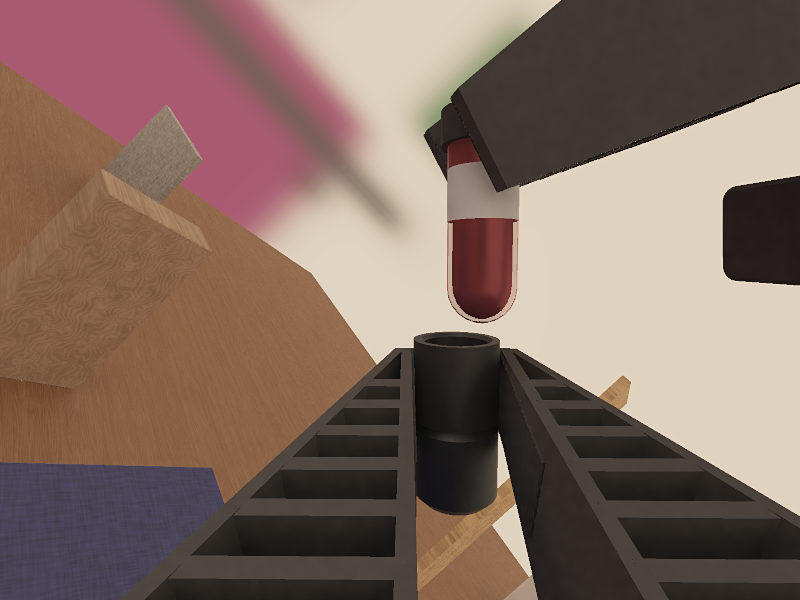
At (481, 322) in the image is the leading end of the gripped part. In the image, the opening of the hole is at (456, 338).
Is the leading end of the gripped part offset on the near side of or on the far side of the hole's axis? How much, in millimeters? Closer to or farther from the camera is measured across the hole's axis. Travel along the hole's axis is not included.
Near side, 15 mm

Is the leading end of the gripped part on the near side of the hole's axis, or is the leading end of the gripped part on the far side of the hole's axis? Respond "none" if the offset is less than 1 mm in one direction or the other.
Near side

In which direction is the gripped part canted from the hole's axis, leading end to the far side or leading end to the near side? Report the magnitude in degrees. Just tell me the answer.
0°

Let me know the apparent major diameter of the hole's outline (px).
65 px

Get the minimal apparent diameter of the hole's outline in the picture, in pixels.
12 px

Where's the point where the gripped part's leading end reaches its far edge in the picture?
(480, 321)

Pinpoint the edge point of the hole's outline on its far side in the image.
(457, 333)

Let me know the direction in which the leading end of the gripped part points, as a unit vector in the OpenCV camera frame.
[0.00, 1.00, 0.07]

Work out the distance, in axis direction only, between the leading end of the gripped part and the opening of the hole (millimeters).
6 mm
